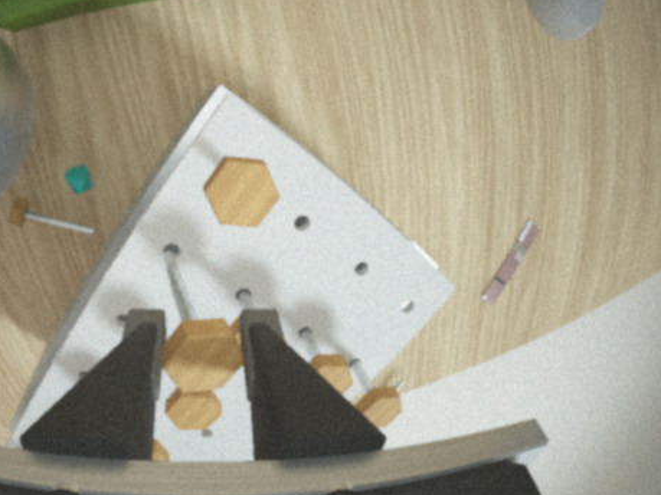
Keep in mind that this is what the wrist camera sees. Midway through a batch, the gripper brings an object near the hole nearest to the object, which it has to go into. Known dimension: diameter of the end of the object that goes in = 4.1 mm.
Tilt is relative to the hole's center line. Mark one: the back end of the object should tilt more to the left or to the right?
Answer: left

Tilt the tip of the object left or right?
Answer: Right

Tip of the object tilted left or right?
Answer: Left

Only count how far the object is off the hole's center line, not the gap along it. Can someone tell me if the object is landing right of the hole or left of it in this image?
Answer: It's landing left of it.

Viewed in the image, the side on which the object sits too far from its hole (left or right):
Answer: Left

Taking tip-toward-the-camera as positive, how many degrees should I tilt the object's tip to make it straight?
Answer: -4 degrees

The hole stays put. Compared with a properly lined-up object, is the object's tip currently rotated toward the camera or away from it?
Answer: The tip is rotated 4° toward the camera.

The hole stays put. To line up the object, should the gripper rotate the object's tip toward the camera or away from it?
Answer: Rotate the tip 4° away from the camera.
